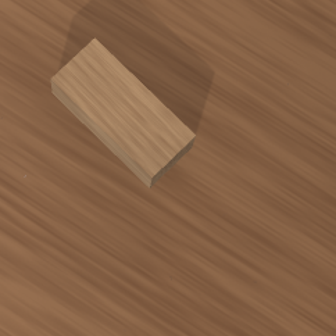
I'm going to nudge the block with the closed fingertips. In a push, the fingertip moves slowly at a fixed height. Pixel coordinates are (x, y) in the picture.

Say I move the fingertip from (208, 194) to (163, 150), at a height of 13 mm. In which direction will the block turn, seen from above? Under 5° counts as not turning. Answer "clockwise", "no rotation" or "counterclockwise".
no rotation
